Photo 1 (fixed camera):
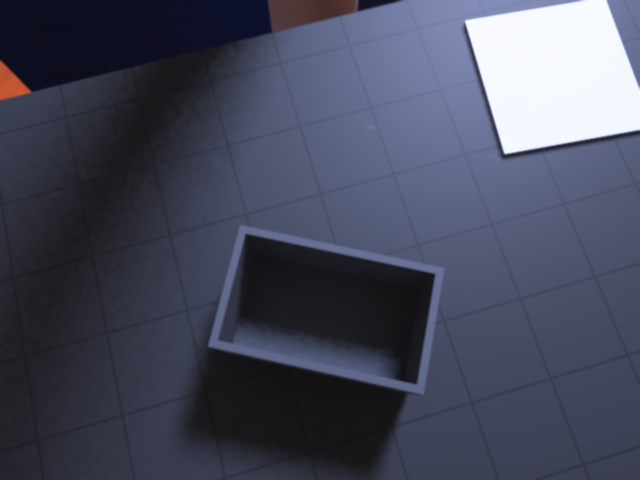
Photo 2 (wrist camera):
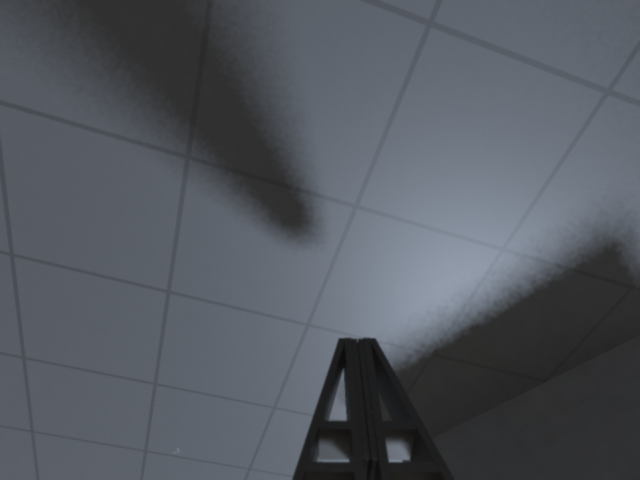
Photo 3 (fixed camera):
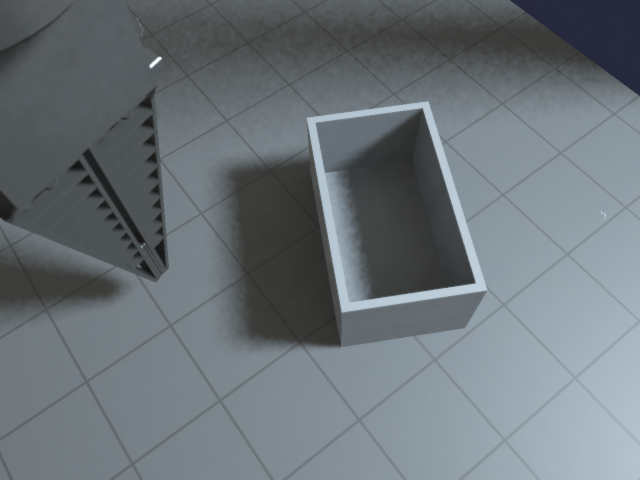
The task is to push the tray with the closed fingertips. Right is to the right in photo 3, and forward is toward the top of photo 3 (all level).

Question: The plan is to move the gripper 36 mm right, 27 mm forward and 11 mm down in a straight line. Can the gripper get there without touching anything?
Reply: Yes
